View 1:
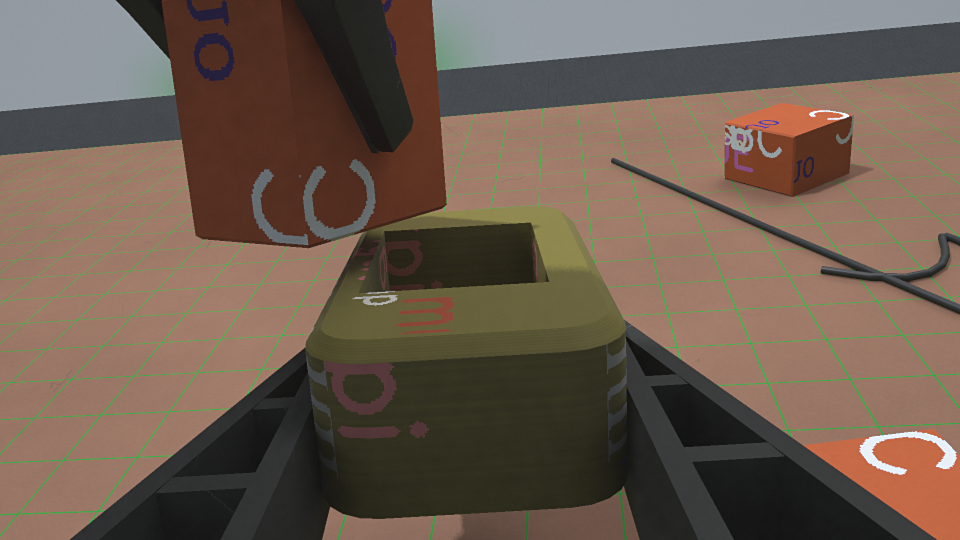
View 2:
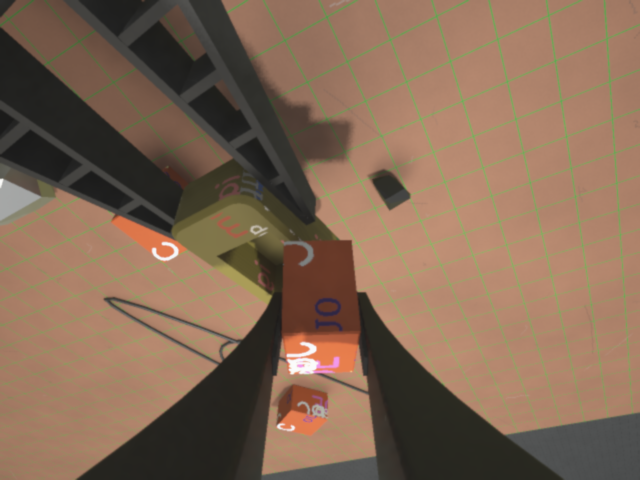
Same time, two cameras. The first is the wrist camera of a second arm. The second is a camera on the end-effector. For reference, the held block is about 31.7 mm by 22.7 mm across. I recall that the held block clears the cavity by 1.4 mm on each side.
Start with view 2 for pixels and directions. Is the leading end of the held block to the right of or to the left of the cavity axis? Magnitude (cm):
right, 1.72 cm
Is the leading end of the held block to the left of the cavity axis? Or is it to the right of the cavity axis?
right
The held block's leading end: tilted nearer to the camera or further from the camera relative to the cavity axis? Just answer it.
nearer
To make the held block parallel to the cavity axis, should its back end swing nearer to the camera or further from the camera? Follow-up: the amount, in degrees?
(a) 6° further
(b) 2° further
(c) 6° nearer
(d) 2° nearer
d
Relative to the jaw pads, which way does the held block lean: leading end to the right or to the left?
left
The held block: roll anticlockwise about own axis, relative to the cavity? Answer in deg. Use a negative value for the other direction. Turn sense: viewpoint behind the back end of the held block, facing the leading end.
-33
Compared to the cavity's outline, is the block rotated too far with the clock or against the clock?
with
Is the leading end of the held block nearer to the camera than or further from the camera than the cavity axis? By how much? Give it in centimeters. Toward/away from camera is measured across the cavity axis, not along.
nearer, 0.95 cm
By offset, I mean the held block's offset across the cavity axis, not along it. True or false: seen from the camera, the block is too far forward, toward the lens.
True
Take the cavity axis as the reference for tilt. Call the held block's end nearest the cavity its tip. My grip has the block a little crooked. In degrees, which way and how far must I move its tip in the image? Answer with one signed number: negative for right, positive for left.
-2°
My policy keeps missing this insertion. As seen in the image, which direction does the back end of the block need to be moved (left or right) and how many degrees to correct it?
Left, 2 degrees
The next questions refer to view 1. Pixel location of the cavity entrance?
[455, 253]
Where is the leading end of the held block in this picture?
[328, 223]
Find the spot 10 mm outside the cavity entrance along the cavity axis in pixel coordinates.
[451, 188]
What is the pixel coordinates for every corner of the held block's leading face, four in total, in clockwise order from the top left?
[202, 239], [342, 204], [441, 208], [308, 248]
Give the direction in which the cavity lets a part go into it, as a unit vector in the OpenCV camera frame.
[0.06, 0.96, 0.28]
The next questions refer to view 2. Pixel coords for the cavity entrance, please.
[271, 267]
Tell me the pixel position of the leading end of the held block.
[317, 265]
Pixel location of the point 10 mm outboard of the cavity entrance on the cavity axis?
[269, 289]
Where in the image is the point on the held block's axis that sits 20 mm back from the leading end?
[319, 315]
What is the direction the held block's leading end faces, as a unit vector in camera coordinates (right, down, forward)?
[-0.03, -0.79, 0.61]
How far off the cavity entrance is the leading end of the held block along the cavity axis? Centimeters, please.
0.52 cm
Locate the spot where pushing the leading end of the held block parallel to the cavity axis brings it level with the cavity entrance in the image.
[317, 254]
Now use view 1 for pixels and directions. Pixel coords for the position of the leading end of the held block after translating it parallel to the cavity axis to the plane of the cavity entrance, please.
[331, 255]
